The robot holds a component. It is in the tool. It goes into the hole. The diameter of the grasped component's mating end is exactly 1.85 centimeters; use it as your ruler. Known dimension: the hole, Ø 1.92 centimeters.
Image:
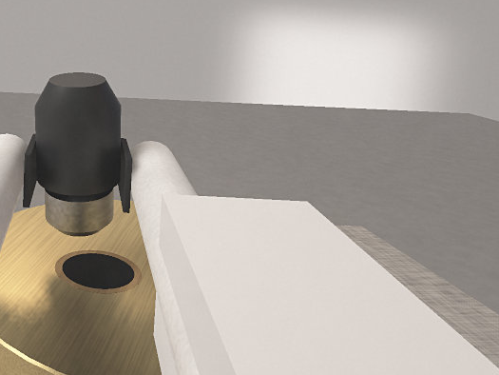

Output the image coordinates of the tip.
[79, 224]
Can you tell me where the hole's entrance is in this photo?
[98, 270]
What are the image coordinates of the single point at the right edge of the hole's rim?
[134, 274]
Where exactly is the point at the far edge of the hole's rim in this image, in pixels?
[98, 253]
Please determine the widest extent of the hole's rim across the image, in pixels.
72 px
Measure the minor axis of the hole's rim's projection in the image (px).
35 px
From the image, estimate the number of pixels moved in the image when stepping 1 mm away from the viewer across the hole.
1.8
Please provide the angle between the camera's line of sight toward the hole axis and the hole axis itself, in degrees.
63 degrees
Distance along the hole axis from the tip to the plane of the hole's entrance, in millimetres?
10.2 mm
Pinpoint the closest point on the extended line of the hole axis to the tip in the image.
[101, 233]
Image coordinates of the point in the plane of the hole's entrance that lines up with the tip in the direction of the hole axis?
[76, 259]
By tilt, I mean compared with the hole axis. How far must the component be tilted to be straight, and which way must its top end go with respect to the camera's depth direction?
7 degrees, top end away from the camera
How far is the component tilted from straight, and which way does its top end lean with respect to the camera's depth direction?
7 degrees, top end toward the camera
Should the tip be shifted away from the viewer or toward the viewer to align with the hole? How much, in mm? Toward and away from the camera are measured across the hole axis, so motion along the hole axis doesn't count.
toward, 4.8 mm
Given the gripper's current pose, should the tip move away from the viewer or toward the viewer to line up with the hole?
toward
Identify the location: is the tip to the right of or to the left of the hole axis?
left
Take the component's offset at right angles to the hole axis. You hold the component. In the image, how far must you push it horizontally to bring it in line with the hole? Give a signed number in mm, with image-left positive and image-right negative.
-6.0 mm
